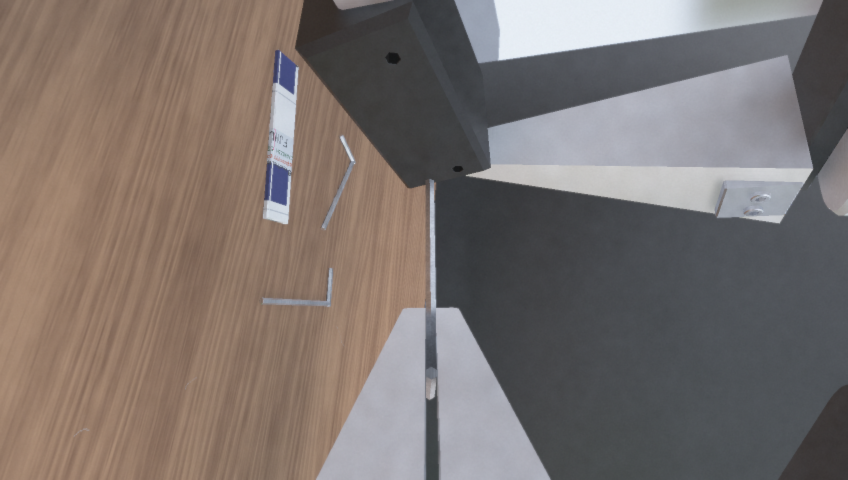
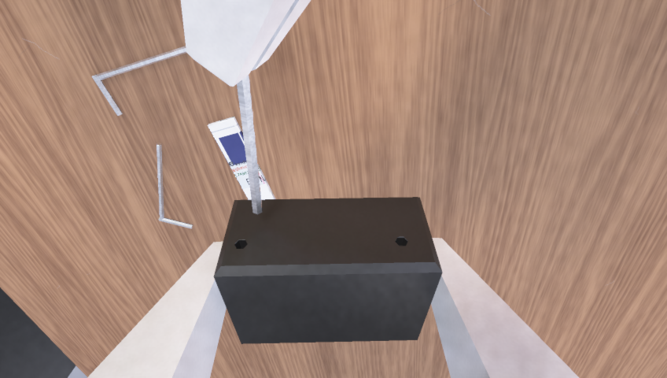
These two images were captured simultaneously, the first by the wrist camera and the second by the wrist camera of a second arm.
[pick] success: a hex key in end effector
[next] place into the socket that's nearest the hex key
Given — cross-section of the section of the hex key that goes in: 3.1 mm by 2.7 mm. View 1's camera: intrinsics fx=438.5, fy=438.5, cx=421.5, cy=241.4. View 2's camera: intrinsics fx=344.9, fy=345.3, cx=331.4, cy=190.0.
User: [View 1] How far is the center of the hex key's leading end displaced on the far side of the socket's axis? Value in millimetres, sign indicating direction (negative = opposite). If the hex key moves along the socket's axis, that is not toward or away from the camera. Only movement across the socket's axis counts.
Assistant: -1.7

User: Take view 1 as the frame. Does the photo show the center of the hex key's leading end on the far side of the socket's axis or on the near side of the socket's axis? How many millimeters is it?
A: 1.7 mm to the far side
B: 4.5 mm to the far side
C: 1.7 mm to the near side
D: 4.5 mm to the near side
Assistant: C

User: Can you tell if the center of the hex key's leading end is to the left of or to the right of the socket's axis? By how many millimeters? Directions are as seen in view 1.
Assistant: 9.0 mm left

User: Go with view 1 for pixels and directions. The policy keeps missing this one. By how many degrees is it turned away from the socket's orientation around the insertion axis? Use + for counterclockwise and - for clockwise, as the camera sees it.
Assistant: -23°

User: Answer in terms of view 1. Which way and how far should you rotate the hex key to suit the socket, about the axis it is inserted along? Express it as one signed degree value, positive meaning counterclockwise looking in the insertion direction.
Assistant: +23°

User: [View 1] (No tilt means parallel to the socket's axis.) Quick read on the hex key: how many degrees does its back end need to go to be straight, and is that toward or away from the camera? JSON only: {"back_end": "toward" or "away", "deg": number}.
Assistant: {"back_end": "away", "deg": 5}
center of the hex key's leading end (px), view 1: [429, 181]
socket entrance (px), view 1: [457, 169]
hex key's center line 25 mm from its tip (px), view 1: [430, 249]
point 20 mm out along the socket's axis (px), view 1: [460, 223]
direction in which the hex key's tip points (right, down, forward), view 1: [0.00, -0.85, 0.52]
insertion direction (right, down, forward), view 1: [0.00, -0.89, 0.45]
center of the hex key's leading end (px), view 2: [257, 211]
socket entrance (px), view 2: [240, 244]
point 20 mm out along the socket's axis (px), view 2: [226, 194]
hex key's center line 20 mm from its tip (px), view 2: [251, 158]
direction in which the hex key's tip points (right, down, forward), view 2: [-0.07, 0.72, 0.69]
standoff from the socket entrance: 5.5 mm
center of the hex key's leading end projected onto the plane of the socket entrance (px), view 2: [260, 223]
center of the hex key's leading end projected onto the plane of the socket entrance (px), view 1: [429, 167]

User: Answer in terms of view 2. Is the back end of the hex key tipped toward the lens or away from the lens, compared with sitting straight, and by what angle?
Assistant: Toward the lens, 3°

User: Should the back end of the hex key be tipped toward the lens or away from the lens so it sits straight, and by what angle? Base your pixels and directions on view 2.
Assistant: Away from the lens, 3°
